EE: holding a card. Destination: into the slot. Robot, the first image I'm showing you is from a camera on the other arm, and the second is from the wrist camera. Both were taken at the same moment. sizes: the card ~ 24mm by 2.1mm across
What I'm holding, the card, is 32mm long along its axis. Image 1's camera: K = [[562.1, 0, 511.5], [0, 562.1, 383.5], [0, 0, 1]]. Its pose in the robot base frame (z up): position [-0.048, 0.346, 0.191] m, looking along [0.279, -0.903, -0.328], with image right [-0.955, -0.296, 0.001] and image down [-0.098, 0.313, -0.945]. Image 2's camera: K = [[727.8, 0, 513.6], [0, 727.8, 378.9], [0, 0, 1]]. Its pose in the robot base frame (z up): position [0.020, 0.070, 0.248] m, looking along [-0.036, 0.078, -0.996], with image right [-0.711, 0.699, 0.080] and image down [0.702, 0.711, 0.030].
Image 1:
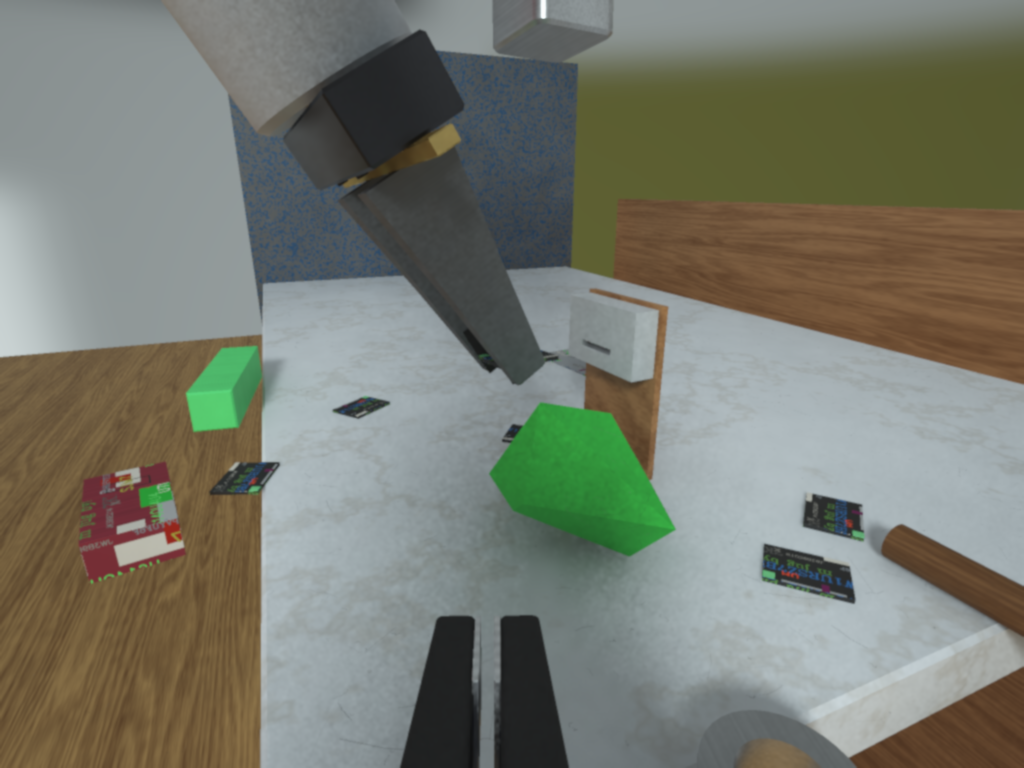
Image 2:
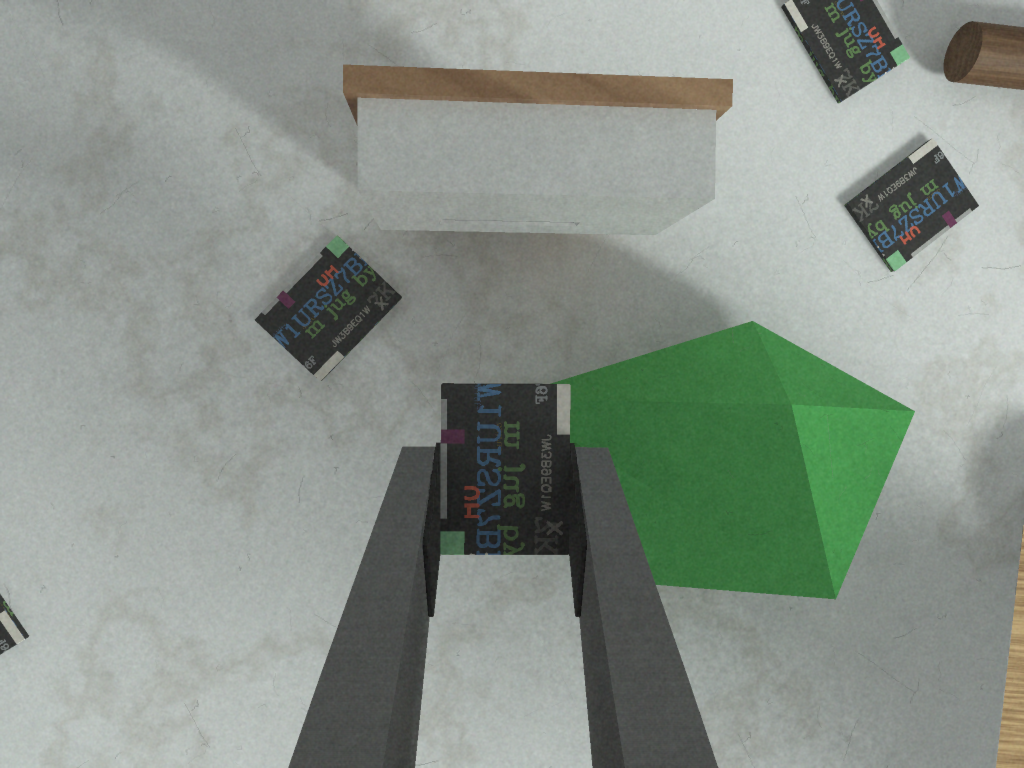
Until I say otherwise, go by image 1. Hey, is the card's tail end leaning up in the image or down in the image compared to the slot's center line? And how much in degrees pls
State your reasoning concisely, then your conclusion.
Leading end at [545, 353]
30 mm back along its center line: [492, 361]
If it were straight, that would be at [492, 361]
The difference has a component of 0.0 px up in the image
At about 2.08 px/mm, that's 0.0 / 2.08 = 0.0 mm
Its tail end leans asin(0.0 / 30) = 0° that way
Final answer: 0°
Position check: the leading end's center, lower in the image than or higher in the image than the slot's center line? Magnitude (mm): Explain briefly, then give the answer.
Leading end at [545, 353], slot at [595, 347]
Gap along the axis ≈ 30.0 mm
Pushed straight in, it lands at [594, 346]
Its miss has a component of 1.5 px up in the image
Scale that way ≈ 1.9 px/mm
Offset = 1.5 / 1.9 = 0.8 mm
Final answer: 0.8 mm higher
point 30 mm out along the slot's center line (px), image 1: [546, 354]
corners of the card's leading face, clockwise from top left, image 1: [533, 347], [558, 355], [558, 359], [534, 351]
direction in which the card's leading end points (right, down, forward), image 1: [0.88, -0.15, 0.44]
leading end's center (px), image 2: [505, 383]
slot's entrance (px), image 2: [509, 222]
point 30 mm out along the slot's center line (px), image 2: [508, 383]
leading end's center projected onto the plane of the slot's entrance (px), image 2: [506, 222]
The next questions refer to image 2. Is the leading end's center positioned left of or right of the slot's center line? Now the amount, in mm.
0.5 mm left
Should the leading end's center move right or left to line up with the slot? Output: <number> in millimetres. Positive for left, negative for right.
-0.5
